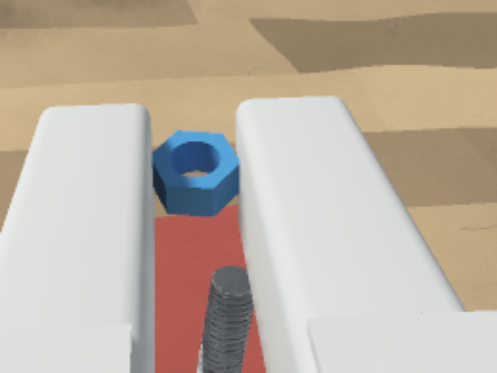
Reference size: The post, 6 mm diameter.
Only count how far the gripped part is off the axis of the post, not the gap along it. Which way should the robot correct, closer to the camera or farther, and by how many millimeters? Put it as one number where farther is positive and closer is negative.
-1.8 mm

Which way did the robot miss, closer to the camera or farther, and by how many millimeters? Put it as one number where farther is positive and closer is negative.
+1.8 mm

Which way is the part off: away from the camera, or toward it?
away

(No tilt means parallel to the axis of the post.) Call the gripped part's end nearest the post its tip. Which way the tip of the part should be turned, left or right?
It should be turned to the left.

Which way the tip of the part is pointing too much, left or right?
It points too much to the right.

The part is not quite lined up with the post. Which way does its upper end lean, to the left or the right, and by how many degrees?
To the left, 7.1°

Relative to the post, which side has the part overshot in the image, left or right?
Left

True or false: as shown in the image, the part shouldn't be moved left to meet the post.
True

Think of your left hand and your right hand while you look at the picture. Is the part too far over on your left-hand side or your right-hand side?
It's too far over on the left-hand side.

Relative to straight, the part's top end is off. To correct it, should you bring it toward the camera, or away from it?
away
